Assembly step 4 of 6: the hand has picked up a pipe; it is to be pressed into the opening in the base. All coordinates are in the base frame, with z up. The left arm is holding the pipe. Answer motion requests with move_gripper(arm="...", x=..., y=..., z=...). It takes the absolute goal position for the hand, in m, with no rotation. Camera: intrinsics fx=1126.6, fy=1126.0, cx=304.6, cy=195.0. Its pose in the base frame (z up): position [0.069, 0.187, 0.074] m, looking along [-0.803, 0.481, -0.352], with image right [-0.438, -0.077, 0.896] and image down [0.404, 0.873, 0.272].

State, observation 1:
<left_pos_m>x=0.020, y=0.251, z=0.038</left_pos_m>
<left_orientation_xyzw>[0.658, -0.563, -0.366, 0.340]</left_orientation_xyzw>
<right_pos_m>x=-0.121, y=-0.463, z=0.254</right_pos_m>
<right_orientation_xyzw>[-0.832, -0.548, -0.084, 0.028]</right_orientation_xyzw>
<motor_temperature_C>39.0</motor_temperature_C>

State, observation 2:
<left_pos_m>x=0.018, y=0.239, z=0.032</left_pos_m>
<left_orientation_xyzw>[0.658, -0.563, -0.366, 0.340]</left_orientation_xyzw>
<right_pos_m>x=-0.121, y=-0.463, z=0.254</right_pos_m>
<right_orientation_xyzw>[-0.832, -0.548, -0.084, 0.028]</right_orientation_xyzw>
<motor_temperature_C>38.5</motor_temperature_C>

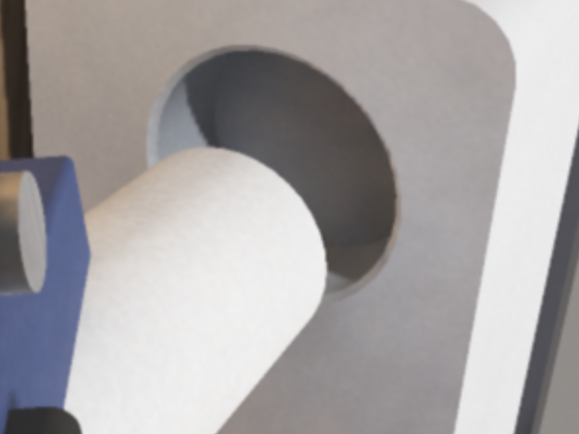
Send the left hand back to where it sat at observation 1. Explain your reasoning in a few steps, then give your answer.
Now at x=0.018, y=0.239, z=0.032
Move by x=0.002, y=0.012, z=0.006
x: 0.018 + 0.002 = 0.020
y: 0.239 + 0.012 = 0.251
z: 0.032 + 0.006 = 0.038
Answer: move_gripper(arm="left", x=0.020, y=0.251, z=0.038)

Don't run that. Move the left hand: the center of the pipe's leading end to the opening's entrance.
move_gripper(arm="left", x=0.013, y=0.234, z=0.034)
